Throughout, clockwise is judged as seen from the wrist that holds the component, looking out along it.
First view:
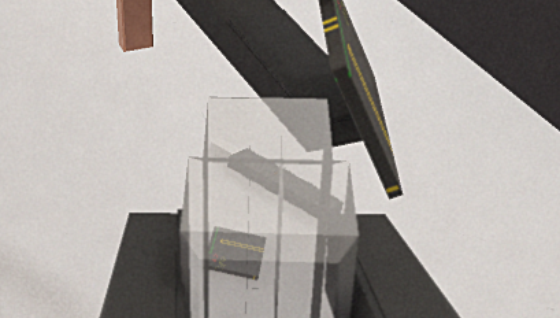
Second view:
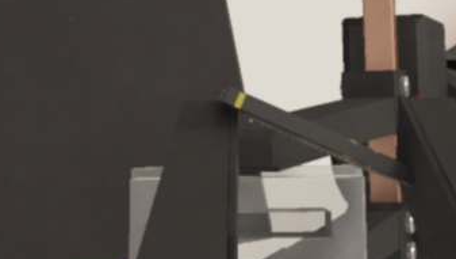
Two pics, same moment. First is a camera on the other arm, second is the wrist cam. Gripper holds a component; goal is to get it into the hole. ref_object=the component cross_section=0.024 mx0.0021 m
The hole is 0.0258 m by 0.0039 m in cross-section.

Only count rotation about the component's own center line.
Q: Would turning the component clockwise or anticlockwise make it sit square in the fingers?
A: anticlockwise
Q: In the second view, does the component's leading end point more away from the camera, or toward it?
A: away
